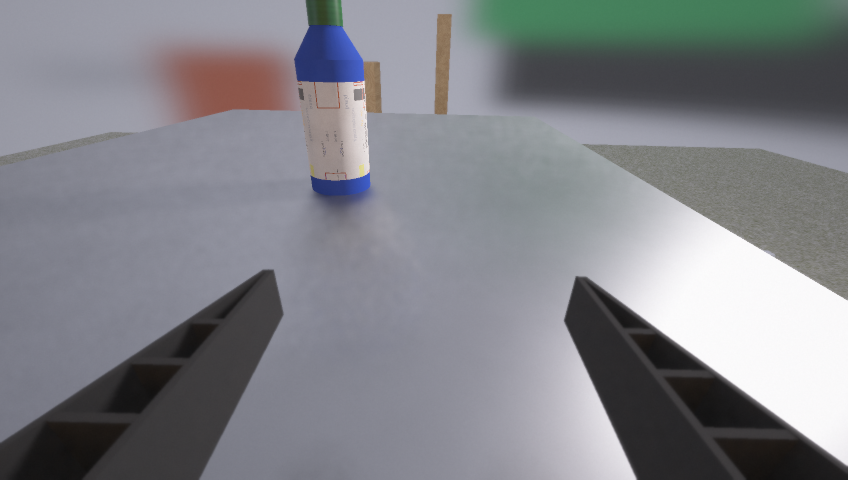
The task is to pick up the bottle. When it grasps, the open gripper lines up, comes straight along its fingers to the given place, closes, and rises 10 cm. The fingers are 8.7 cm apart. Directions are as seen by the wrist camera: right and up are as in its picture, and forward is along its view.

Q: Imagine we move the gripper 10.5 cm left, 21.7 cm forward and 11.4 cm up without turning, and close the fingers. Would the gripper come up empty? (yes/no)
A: yes

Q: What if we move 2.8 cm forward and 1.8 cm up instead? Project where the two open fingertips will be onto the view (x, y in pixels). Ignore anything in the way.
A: (310, 233) and (537, 238)

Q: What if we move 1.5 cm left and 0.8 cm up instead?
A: (229, 264) and (519, 271)
